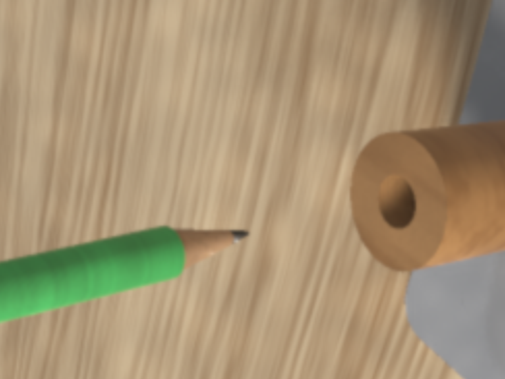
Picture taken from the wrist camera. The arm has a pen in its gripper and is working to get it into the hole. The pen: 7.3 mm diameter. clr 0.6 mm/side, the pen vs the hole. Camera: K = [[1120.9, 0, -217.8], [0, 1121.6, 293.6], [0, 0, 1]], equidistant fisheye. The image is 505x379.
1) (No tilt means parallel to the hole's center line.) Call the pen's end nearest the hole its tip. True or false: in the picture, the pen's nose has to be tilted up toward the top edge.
False
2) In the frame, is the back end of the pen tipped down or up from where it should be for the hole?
down
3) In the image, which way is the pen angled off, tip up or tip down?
Tip up
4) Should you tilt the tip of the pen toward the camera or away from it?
toward
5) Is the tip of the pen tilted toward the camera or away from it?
away
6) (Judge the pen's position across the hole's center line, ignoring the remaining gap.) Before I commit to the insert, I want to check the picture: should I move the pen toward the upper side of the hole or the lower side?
Move it toward the upper side in the picture.
